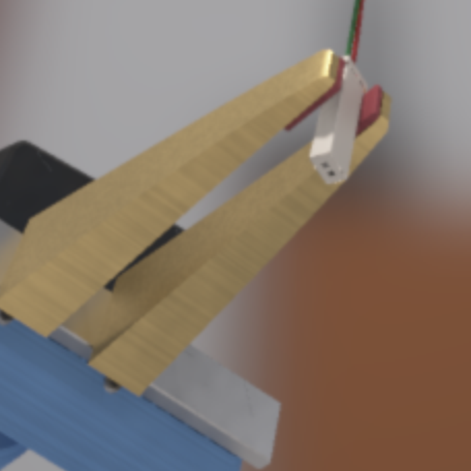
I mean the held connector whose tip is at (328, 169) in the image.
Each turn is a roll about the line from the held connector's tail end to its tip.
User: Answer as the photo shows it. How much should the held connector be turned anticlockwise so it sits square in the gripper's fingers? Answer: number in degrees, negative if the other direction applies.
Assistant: 21
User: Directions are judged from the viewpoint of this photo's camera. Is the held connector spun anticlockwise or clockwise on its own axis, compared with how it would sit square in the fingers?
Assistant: Clockwise
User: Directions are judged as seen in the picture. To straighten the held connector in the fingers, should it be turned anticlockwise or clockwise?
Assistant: Anticlockwise
